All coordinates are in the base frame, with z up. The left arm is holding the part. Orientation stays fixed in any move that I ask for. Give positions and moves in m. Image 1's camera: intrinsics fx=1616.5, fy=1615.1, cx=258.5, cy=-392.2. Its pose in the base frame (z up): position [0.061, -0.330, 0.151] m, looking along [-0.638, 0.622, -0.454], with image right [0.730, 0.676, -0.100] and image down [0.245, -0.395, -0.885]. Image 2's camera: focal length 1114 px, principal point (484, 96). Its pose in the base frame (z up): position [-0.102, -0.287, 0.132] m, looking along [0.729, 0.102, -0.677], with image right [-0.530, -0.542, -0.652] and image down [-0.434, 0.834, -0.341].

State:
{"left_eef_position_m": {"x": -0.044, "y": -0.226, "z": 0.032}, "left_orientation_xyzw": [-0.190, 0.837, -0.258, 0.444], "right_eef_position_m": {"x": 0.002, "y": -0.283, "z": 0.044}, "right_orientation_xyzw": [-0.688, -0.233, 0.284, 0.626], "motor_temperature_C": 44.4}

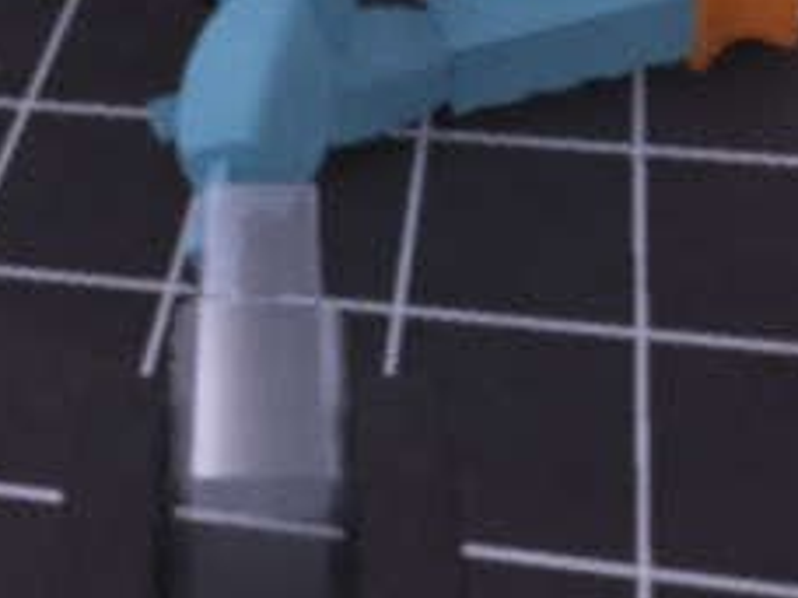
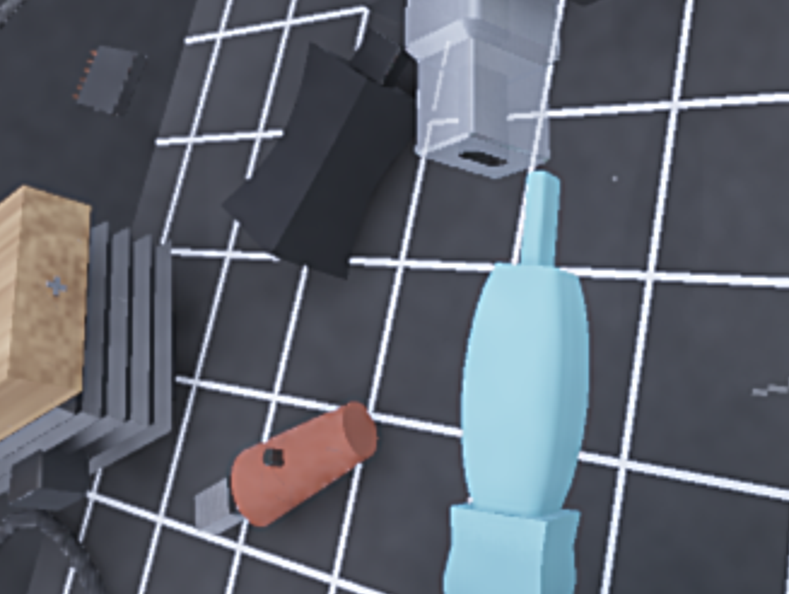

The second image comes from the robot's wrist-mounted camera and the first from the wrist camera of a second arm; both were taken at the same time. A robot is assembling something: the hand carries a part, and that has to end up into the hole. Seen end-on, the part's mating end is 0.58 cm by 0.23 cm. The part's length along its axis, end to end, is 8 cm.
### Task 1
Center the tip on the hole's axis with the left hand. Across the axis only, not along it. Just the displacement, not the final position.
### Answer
{"x": 0.003, "y": 0.004, "z": 0.005}

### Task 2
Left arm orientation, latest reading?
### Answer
[-0.190, 0.837, -0.258, 0.444]
